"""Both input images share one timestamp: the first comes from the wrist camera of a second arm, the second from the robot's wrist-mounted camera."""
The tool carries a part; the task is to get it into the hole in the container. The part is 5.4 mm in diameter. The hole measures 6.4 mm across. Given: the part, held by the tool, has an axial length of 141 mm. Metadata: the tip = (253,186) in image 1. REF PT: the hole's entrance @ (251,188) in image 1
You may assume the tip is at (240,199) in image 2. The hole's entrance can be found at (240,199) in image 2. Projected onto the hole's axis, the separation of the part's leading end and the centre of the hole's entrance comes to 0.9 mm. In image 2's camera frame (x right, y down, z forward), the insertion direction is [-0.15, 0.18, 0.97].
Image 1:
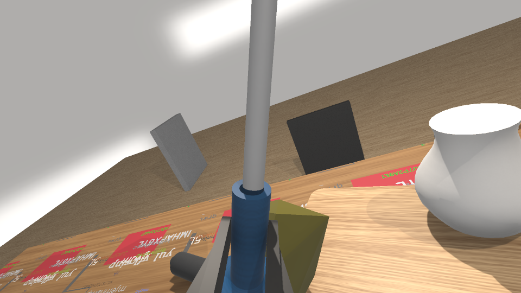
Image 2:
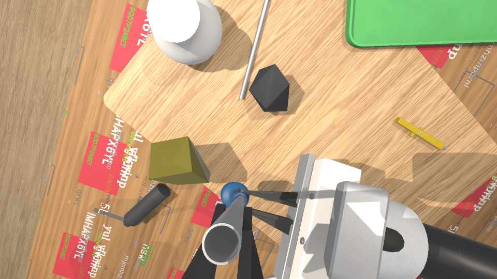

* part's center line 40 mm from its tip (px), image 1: (263,12)
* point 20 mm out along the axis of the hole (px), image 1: (255,112)
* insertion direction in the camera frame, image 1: [-0.06, 0.92, 0.39]
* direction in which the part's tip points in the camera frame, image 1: [-0.06, 0.96, 0.25]
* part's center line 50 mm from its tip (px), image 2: (238,203)
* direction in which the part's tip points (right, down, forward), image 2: [-0.01, 0.21, 0.98]
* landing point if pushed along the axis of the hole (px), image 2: (240,199)
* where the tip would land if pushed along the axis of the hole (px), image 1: (252,189)
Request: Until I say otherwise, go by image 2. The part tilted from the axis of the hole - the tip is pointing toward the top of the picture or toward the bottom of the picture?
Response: down
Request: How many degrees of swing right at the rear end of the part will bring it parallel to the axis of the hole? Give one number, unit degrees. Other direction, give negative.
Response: 8
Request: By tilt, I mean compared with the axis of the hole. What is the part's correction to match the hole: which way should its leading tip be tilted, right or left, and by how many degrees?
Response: Left, 8 degrees
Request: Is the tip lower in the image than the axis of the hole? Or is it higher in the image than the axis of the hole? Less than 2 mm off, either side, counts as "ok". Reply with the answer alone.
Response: ok
